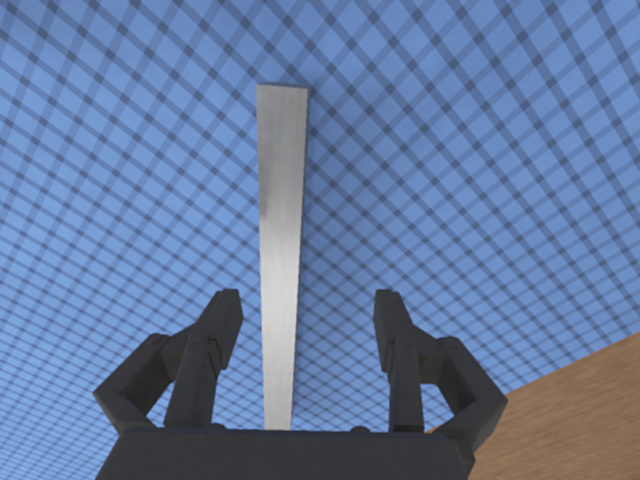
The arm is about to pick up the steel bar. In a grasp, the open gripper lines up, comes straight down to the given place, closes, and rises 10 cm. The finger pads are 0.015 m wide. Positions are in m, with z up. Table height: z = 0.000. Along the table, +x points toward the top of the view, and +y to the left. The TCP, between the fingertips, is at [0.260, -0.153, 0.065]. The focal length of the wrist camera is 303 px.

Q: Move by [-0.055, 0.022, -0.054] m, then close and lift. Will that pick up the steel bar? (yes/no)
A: yes

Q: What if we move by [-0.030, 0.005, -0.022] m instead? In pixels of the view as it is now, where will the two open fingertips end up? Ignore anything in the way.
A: [249, 318] and [354, 319]

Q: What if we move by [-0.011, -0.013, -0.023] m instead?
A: [280, 290] and [392, 291]

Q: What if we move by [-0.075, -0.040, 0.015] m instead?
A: [329, 434] and [442, 437]

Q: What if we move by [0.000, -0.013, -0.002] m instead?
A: [272, 300] and [402, 301]
